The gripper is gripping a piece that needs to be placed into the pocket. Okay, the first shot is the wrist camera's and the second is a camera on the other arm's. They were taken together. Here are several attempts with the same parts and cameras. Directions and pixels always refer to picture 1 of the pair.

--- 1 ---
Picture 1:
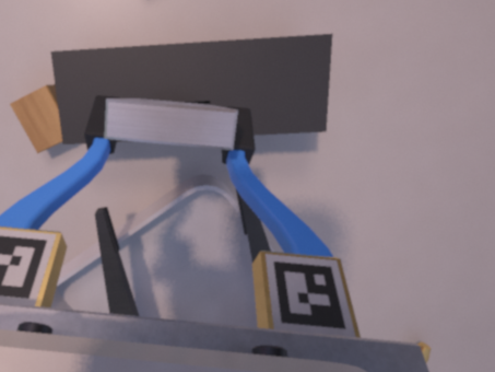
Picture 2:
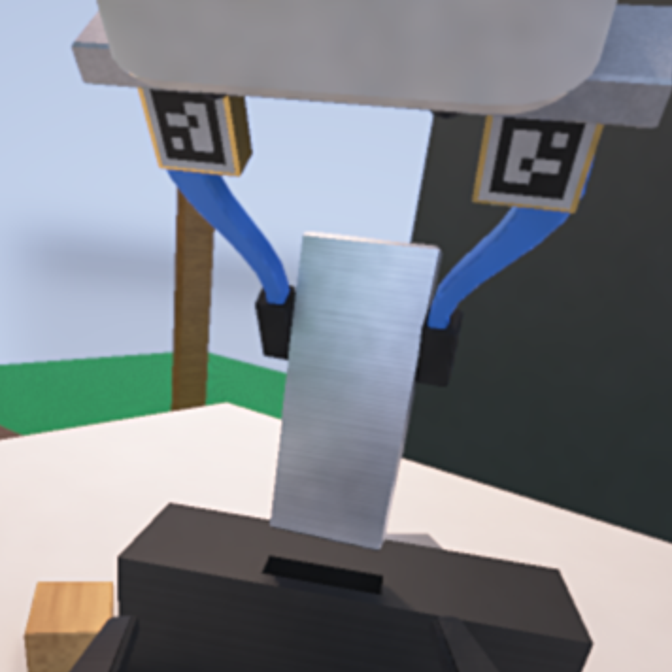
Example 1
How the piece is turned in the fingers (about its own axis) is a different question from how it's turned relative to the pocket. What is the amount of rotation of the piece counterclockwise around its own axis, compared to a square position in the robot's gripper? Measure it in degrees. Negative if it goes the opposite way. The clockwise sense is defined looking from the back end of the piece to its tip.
0
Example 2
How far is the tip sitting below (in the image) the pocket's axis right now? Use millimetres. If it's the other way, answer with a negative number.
-2.4
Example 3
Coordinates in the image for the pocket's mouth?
[175, 115]
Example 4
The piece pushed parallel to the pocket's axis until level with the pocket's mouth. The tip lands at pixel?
[173, 110]
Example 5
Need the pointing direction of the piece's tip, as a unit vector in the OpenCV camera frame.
[0.04, -0.19, 0.98]

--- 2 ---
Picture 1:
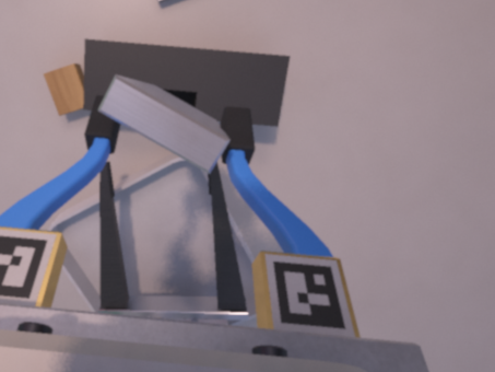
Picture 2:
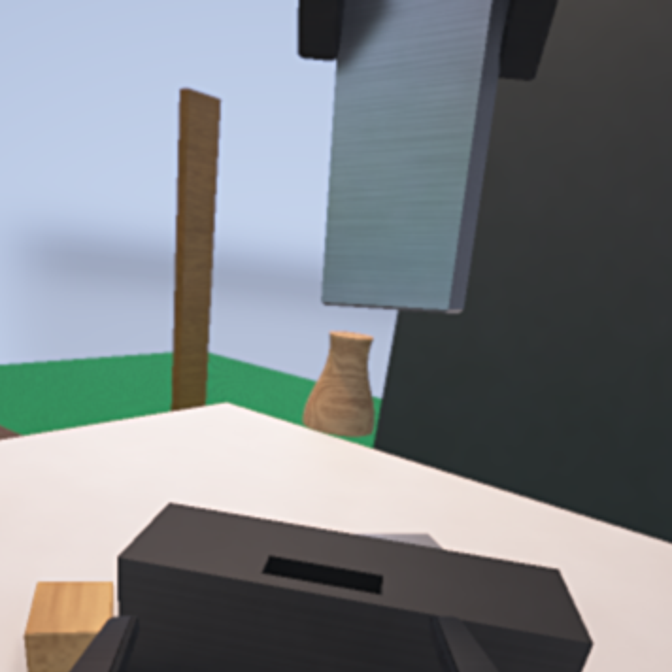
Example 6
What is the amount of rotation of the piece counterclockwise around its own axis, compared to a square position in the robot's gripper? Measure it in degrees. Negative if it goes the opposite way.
-24
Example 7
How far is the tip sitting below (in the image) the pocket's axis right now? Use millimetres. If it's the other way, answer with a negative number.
1.1
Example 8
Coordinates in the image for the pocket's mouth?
[170, 99]
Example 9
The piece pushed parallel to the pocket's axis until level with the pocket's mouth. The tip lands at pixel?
[178, 101]
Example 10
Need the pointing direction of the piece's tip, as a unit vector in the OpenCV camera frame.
[0.11, -0.20, 0.97]

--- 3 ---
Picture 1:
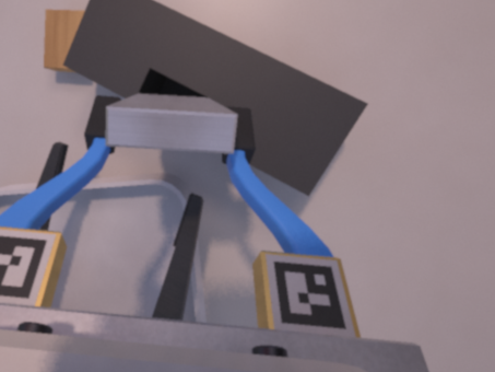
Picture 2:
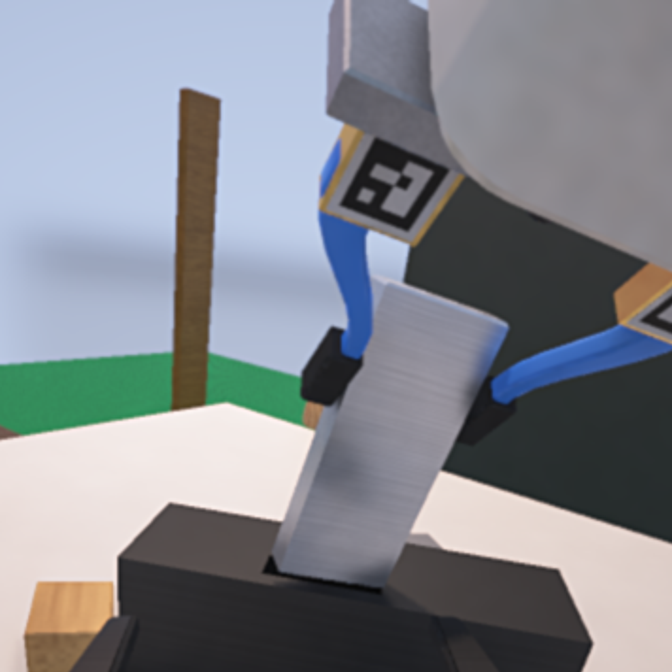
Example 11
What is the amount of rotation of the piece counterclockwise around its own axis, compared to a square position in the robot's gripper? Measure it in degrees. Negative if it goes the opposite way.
2
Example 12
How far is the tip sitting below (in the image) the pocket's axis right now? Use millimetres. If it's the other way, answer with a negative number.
4.4
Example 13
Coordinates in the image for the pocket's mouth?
[176, 96]
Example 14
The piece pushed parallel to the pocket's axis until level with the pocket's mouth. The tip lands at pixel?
[173, 106]
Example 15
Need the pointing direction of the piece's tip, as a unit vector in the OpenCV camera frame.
[0.04, -0.25, 0.97]

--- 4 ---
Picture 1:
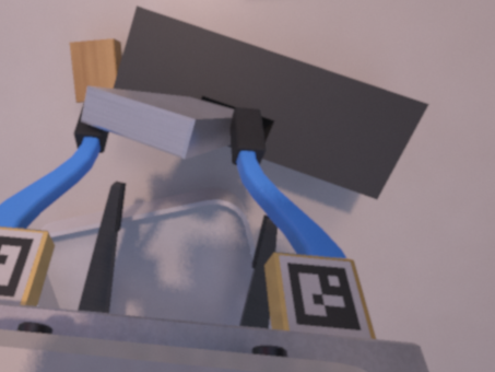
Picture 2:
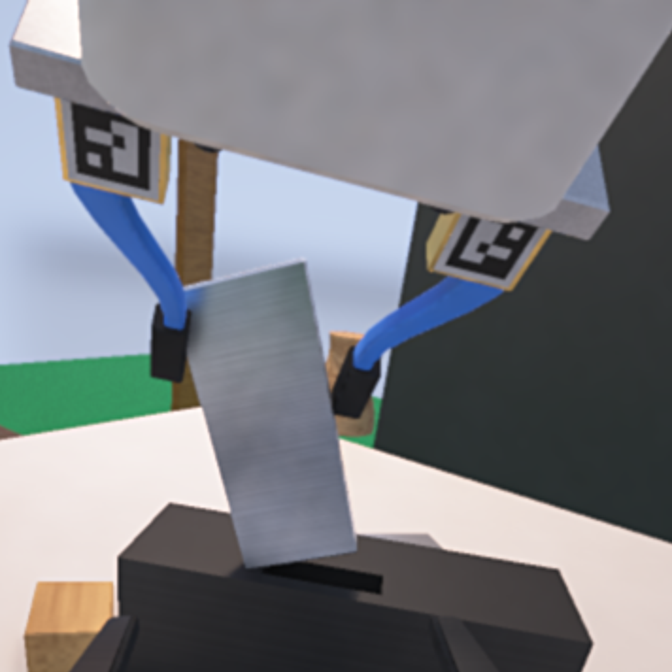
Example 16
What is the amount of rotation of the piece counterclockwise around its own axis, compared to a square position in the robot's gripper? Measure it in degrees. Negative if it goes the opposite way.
-10
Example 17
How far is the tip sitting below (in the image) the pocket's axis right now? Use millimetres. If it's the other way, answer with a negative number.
-2.1
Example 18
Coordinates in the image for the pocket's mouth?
[233, 121]
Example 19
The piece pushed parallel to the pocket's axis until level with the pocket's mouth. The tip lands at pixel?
[218, 116]
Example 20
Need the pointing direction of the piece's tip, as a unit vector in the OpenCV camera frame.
[0.45, -0.14, 0.88]
